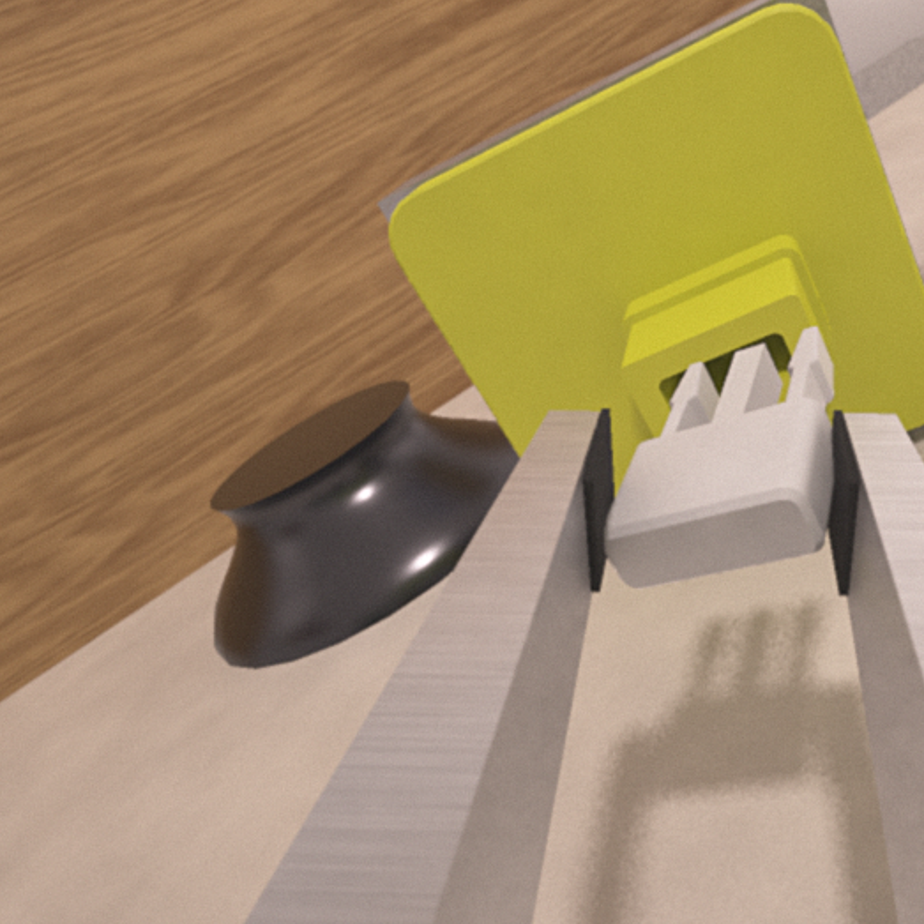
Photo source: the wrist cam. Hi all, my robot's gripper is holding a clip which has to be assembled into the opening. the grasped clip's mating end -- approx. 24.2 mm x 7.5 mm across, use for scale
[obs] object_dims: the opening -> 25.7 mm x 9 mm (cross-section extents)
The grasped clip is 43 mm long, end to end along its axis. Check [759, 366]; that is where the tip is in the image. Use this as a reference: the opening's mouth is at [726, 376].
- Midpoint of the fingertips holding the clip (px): [720, 462]
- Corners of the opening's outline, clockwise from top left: [655, 382], [780, 329], [798, 371], [675, 421]
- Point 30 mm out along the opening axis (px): [726, 450]
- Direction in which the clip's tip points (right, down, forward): [0.21, -0.61, 0.76]
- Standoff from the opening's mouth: 28.3 mm
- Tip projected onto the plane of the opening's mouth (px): [755, 306]
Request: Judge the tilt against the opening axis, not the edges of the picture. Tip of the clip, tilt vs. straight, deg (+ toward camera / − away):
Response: 7°
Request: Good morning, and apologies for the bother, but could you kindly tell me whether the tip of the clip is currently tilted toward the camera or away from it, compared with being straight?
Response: Toward
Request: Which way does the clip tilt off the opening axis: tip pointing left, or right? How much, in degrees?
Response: Right, 10°
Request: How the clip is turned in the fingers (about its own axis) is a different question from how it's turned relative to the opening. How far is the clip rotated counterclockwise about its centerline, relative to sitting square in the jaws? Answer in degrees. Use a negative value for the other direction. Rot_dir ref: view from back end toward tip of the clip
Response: 25
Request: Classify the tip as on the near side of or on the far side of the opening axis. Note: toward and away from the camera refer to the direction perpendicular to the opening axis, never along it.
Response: Near side
